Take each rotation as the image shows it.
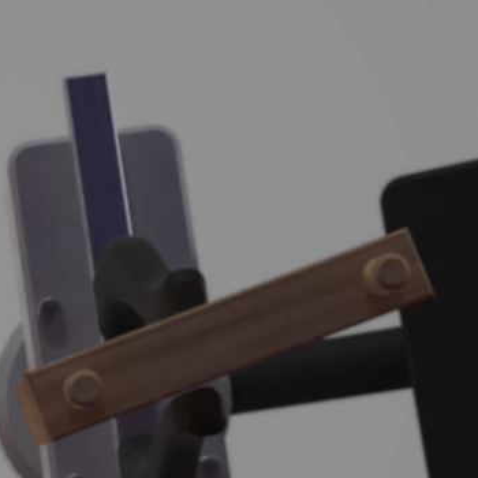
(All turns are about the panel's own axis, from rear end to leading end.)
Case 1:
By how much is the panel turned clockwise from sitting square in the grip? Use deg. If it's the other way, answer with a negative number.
-13.0
